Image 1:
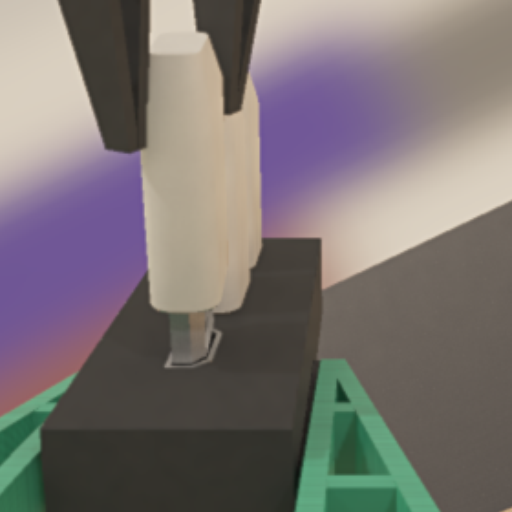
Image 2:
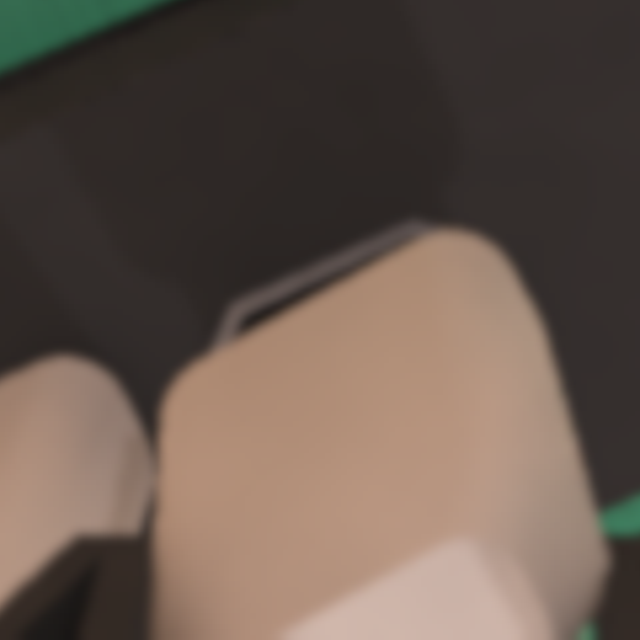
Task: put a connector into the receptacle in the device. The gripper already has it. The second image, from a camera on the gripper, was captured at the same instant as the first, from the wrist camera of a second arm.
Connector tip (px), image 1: [194, 339]
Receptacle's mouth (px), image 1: [195, 346]
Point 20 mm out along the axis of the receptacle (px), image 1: [190, 213]
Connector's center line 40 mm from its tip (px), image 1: [180, 72]
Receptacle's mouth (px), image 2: [349, 316]
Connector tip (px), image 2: [348, 326]
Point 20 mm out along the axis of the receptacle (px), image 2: [313, 480]
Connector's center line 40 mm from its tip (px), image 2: [380, 634]
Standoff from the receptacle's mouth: 1 mm
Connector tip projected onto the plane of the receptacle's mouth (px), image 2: [349, 318]
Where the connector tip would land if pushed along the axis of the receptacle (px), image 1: [195, 346]

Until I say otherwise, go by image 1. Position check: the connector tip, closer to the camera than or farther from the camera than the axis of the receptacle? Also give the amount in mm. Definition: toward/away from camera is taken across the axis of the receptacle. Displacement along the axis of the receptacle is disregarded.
0 mm

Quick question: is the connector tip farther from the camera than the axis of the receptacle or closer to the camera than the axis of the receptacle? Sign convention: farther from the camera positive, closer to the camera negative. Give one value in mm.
0

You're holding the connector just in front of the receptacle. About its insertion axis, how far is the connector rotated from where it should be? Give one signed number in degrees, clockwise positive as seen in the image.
-2°

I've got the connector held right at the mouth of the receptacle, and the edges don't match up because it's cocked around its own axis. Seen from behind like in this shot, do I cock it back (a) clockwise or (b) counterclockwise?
a

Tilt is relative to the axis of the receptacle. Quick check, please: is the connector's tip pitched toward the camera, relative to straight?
No

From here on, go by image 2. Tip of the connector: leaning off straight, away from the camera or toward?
Away

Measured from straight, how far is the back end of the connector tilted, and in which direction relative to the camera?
6°, toward the camera

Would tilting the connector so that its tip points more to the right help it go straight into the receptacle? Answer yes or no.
yes

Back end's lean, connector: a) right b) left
a
